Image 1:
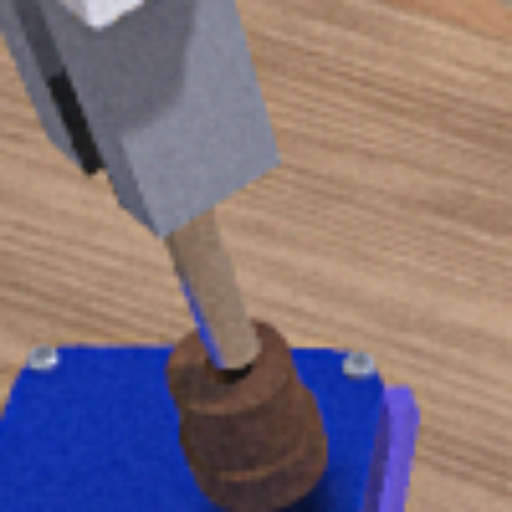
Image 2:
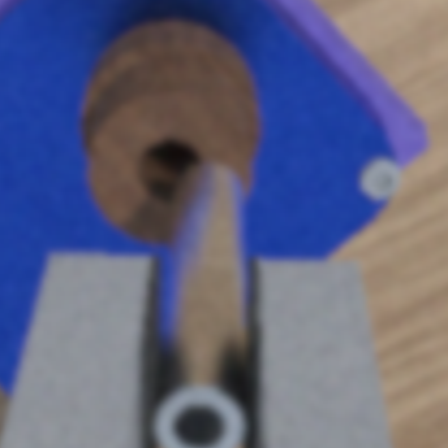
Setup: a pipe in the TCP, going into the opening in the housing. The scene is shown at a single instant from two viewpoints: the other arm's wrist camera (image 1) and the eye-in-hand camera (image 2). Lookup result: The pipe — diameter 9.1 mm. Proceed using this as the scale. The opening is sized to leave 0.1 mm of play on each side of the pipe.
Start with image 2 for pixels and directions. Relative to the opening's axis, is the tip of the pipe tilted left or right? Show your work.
Tip at [208, 194]
50 mm back along its center line: [201, 384]
If it were straight, that would be at [218, 384]
The difference has a component of 17.4 px left
At about 9.7 px/mm, that's 17.4 / 9.7 = 1.8 mm
Its back end leans asin(1.8 / 50) = 2° that way, so its tip points right
Answer: Right
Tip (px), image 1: [233, 350]
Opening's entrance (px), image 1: [227, 363]
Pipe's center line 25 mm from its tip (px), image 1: [195, 244]
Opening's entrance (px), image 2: [169, 172]
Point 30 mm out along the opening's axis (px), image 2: [168, 266]
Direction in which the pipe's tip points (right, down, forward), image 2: [0.03, -0.30, 0.95]
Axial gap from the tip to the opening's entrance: 7.8 mm
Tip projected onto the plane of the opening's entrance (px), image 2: [207, 172]
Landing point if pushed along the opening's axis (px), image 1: [244, 379]

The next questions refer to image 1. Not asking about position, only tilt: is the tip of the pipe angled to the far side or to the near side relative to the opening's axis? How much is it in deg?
Near side, 2°
